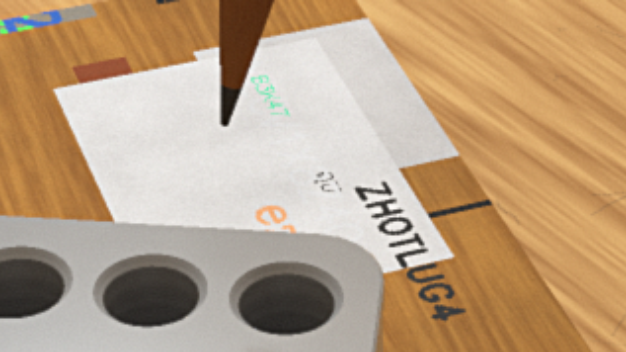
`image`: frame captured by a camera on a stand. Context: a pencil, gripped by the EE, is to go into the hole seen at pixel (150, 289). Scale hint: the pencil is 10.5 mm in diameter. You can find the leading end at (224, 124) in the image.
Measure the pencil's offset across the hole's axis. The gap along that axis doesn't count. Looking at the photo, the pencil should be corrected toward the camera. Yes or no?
Yes
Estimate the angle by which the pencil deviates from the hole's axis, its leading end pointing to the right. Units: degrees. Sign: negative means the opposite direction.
-12
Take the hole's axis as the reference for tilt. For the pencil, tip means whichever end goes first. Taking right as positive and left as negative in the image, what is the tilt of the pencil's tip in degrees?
-12°
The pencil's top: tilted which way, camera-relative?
Away from the camera.
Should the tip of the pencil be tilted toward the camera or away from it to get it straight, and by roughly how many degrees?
Away from the camera, 11°
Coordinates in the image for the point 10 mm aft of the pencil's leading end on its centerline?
(236, 54)
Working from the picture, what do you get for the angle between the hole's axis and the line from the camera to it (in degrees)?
51
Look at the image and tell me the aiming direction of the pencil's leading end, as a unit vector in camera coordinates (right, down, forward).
[-0.20, 0.81, 0.55]
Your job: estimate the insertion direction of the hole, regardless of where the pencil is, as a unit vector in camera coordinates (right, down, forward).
[-0.01, 0.69, 0.72]
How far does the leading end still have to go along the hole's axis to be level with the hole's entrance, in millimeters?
24.6 mm
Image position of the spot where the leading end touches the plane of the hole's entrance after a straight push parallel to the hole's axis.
(232, 269)
